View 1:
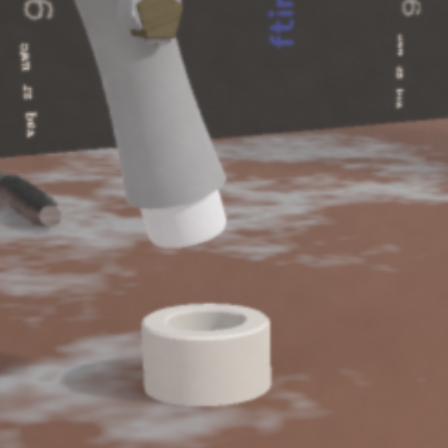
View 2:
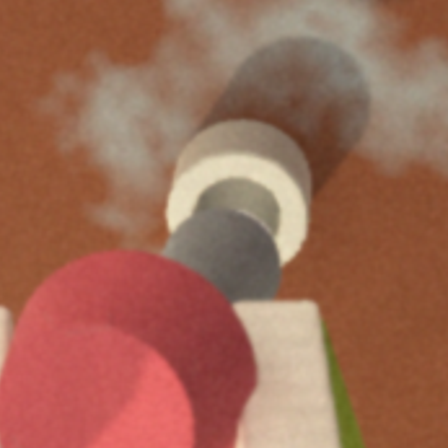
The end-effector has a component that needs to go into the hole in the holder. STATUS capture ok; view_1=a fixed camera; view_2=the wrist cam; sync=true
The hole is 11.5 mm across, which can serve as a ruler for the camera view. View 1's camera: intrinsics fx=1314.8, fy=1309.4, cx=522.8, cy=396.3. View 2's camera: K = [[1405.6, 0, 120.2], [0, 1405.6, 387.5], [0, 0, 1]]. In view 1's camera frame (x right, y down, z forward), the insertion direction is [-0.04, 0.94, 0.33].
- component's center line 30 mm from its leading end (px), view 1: [130, 28]
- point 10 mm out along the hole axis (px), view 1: [203, 254]
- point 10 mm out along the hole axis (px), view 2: [232, 254]
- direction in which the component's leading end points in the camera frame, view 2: [0.28, -0.33, 0.90]
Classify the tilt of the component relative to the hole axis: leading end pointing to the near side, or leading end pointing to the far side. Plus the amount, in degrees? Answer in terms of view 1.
far side, 10 degrees
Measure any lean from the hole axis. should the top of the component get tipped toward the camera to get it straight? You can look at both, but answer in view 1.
no
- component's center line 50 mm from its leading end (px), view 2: [120, 388]
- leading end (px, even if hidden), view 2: [233, 253]
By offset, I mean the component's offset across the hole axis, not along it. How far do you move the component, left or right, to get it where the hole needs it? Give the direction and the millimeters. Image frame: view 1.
2.0 mm right
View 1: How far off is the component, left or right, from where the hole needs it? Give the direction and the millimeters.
2.0 mm left
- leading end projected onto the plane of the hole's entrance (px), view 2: [240, 204]
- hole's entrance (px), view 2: [237, 217]
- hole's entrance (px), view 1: [205, 319]
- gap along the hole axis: 0.0134 m
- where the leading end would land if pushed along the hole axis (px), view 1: [192, 319]
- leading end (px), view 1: [188, 231]
